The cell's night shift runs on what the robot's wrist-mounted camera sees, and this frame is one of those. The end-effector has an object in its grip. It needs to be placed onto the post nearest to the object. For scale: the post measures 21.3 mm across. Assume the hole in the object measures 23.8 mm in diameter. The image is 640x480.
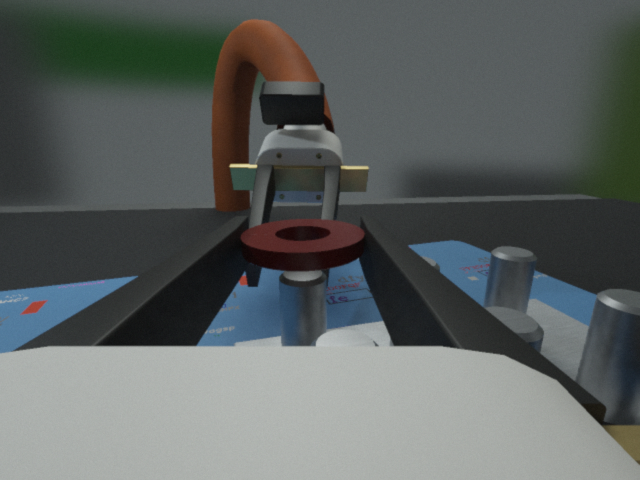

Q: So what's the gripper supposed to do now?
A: It's lined up and straight, so slide it straight on.
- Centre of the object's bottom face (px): (303, 249)
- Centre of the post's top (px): (302, 273)
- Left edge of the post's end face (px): (283, 273)
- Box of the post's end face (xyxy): [283, 266, 321, 280]
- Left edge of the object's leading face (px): (242, 251)
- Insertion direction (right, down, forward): [0.00, 0.96, 0.29]
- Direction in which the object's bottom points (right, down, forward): [0.02, 0.96, 0.29]
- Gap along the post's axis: 11.2 mm
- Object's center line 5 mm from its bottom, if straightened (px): (303, 238)
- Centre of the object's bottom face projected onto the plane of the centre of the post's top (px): (303, 273)
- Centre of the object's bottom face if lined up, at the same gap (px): (302, 249)
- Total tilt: 1°
